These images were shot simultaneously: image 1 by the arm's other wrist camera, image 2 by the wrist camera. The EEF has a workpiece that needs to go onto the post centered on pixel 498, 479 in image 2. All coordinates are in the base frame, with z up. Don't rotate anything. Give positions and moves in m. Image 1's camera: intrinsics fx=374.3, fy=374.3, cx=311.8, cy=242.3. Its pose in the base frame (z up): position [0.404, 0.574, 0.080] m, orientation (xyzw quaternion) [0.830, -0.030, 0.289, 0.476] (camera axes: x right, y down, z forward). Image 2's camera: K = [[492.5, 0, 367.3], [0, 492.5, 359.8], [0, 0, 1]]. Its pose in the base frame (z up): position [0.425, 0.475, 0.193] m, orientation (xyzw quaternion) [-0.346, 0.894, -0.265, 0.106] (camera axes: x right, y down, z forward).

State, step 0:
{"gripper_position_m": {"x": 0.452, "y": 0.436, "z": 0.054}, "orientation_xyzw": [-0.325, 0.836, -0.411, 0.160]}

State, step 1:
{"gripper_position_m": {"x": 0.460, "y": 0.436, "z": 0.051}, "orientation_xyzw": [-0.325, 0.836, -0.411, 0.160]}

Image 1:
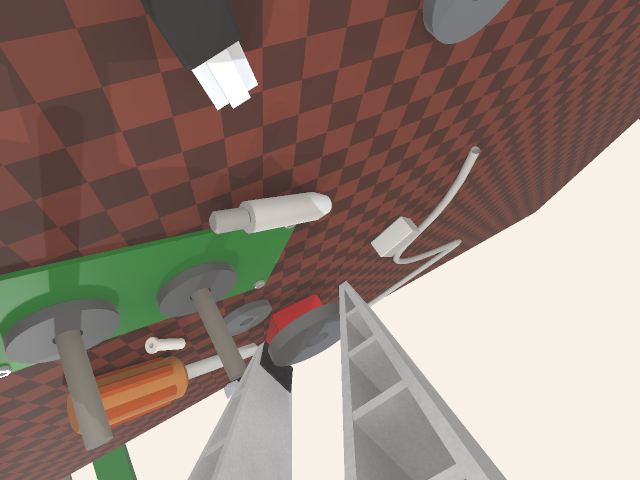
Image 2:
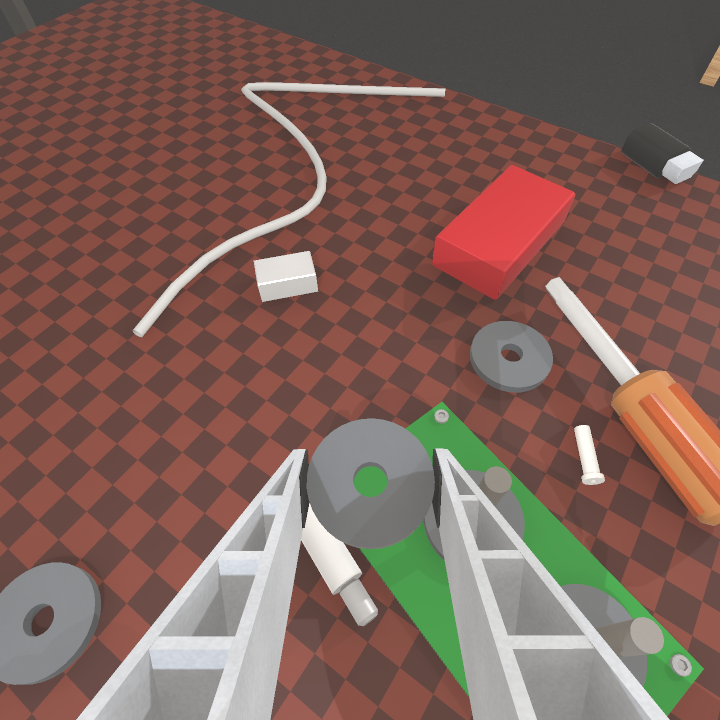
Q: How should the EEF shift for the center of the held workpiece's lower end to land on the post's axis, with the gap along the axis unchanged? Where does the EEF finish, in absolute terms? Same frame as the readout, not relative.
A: {"x": 0.433, "y": 0.409, "z": 0.051}
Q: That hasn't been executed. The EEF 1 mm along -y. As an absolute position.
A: {"x": 0.460, "y": 0.435, "z": 0.051}
